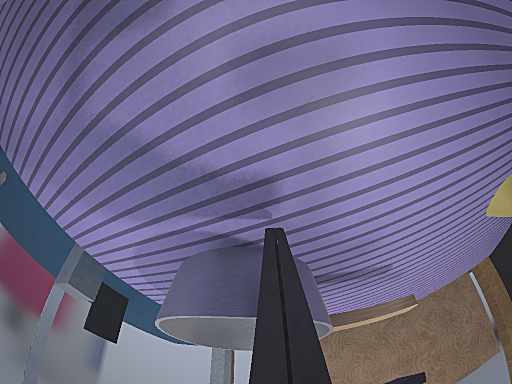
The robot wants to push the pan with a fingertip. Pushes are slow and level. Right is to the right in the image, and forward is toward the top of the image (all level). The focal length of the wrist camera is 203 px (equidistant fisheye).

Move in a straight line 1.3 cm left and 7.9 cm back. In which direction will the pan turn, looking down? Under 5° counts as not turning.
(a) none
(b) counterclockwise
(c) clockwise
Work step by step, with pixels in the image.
The push goes from (273, 230) to (255, 283).
In the image, it goes mostly down.
The center of mass is at (250, 304). Projected to the push's height, it's at (250, 294).
The push's line passes through the center of mass.
Pushing down, through the center of mass, slides it with almost no turn.
Answer: a
